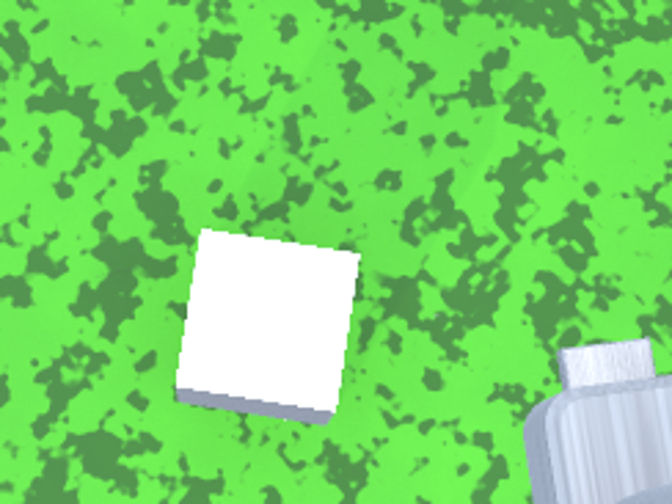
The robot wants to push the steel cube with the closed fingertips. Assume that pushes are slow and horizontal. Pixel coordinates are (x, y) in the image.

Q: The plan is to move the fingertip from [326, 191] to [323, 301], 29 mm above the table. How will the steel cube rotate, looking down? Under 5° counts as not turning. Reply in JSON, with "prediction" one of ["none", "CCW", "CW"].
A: {"prediction": "CW"}
